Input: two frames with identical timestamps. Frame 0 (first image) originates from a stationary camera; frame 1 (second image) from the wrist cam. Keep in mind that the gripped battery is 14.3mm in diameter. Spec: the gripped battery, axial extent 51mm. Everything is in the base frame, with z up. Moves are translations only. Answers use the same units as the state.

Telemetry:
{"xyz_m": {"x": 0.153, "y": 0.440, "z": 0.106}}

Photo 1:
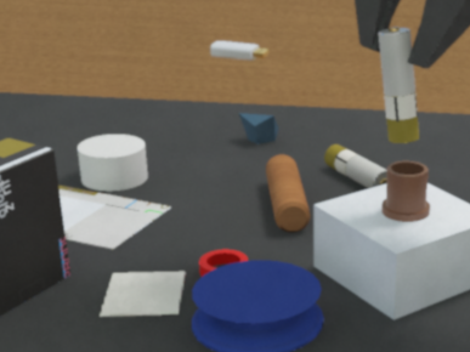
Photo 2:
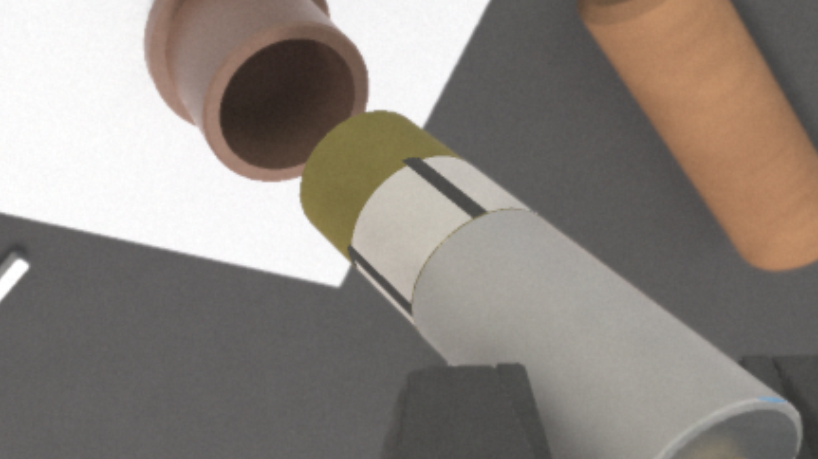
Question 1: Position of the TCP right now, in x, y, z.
{"x": 0.153, "y": 0.440, "z": 0.106}

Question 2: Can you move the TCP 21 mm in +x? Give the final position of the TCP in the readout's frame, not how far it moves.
{"x": 0.174, "y": 0.440, "z": 0.106}
